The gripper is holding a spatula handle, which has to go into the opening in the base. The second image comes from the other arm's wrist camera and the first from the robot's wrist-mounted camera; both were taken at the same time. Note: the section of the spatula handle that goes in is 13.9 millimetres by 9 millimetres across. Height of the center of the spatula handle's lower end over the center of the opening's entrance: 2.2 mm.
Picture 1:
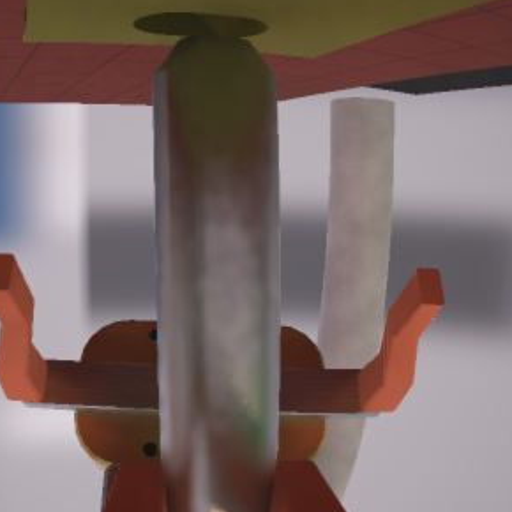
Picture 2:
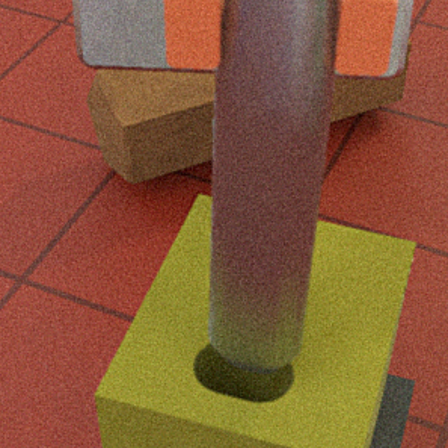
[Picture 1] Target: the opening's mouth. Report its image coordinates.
(201, 26)
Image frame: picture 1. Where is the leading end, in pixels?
(214, 43)
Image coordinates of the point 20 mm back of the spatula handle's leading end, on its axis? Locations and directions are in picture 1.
(218, 222)
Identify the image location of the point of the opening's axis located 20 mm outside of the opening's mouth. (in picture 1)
(201, 201)
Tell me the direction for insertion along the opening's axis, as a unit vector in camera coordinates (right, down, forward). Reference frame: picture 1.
[0.00, -0.99, -0.17]
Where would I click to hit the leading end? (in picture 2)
(253, 358)
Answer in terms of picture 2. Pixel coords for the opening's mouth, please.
(243, 370)
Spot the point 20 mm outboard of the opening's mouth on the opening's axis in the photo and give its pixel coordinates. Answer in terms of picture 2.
(247, 276)
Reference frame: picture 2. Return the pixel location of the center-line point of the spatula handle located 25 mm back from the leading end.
(263, 225)
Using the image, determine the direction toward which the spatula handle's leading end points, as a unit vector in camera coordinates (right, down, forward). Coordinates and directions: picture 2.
[-0.05, 0.73, 0.68]
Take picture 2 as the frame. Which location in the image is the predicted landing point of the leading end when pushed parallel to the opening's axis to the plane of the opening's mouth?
(253, 367)
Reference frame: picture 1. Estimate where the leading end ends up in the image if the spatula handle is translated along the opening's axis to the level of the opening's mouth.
(214, 24)
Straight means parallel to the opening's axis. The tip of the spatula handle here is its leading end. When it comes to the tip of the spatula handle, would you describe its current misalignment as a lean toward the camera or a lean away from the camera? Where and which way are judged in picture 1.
Away
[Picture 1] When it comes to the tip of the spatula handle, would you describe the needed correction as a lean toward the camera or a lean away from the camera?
Toward
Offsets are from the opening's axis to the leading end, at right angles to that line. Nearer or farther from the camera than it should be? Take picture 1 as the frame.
nearer
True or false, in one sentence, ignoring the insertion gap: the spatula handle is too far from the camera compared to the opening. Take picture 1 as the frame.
False, it is not too far from the camera.
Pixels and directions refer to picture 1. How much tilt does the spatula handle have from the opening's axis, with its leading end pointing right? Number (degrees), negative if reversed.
-1
